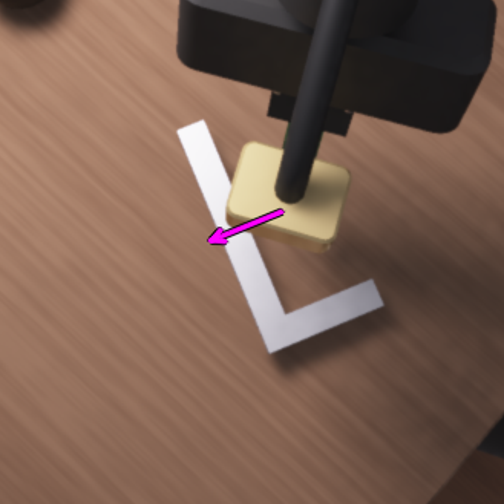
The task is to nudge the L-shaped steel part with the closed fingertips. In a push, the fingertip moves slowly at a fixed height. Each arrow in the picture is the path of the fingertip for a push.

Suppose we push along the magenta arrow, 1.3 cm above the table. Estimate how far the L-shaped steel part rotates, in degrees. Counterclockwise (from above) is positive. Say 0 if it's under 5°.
25
